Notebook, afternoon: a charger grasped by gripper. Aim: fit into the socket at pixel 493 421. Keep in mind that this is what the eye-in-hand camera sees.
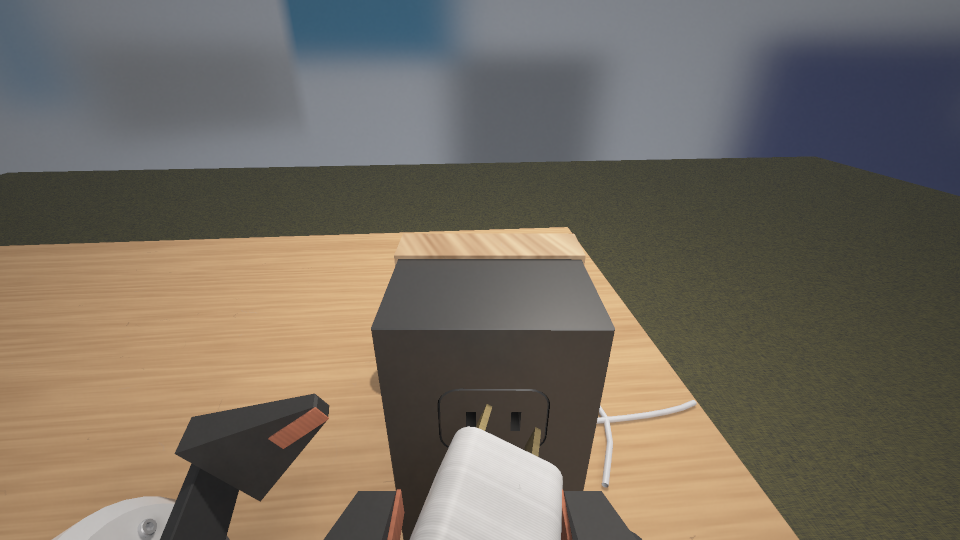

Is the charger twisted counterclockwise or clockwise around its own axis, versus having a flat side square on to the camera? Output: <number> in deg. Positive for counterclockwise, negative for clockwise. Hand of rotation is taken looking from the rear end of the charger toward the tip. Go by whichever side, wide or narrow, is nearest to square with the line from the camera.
-12
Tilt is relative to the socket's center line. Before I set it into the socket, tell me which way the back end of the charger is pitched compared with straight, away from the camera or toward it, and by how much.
Toward the camera by 11°
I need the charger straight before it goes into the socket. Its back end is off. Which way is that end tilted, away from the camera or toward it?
Toward the camera.
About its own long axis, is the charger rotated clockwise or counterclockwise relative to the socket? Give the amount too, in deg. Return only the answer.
clockwise, 20 deg
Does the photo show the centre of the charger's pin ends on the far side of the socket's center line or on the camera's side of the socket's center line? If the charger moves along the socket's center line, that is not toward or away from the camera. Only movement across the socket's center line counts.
camera's side
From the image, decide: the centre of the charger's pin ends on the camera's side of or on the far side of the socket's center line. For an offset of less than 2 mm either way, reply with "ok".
camera's side
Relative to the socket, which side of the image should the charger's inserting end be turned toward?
Left
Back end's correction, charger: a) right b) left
a
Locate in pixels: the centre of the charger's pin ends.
(509, 425)
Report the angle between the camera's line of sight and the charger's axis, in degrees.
39 deg
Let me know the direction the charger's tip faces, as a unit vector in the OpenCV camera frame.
[0.22, -0.29, 0.93]
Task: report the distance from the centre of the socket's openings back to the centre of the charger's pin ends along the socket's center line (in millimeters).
12.2 mm
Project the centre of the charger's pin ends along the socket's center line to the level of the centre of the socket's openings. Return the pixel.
(506, 388)
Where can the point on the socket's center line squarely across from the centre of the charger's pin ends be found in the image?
(494, 459)
